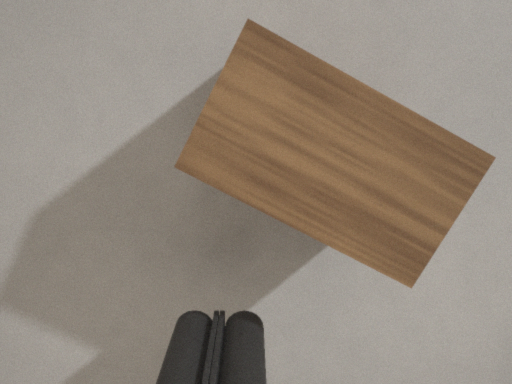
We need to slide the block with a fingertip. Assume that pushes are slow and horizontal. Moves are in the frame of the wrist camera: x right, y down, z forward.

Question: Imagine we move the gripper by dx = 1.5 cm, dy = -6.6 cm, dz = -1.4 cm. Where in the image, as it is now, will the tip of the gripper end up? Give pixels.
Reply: (266, 120)

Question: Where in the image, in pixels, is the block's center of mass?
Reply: (317, 147)

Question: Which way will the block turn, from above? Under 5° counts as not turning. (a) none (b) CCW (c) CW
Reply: c

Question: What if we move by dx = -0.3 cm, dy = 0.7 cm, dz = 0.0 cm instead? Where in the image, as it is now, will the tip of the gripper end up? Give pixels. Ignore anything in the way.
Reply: (210, 351)

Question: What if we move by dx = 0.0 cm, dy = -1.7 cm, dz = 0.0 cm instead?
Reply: (219, 276)
